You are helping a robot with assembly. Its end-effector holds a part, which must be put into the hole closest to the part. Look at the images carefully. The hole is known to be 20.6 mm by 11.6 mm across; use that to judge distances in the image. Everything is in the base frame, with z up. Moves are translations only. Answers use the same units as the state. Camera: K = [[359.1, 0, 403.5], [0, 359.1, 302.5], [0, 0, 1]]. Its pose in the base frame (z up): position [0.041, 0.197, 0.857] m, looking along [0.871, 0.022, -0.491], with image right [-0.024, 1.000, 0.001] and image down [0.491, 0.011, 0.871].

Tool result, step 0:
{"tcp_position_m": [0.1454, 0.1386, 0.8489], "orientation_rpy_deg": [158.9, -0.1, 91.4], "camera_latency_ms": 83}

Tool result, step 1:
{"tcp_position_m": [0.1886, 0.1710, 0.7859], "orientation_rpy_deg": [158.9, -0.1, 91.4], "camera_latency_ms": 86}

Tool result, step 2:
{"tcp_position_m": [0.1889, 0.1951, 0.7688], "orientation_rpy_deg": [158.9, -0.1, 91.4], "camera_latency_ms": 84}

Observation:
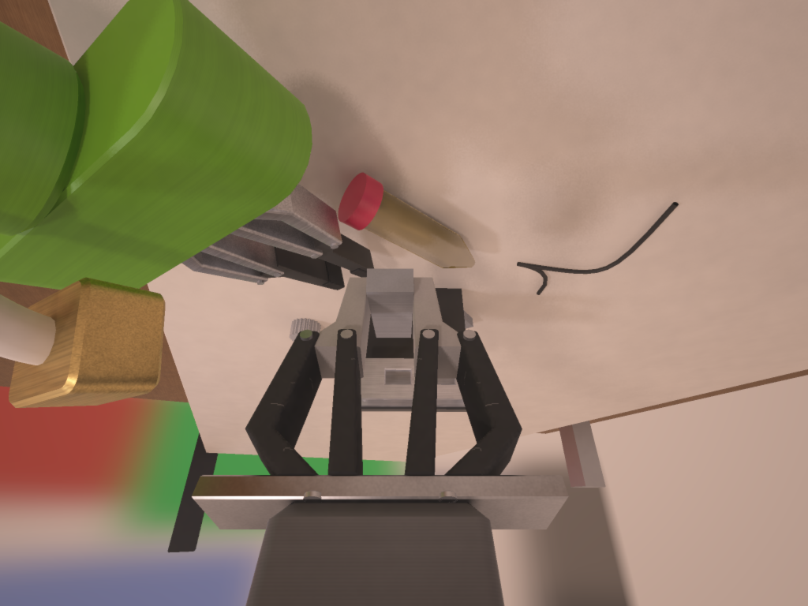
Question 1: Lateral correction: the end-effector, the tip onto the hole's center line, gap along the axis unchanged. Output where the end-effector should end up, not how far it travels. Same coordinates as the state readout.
[0.1889, 0.1986, 0.7688]
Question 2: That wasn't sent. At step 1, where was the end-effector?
[0.1886, 0.1710, 0.7859]
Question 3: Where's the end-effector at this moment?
[0.1889, 0.1951, 0.7688]
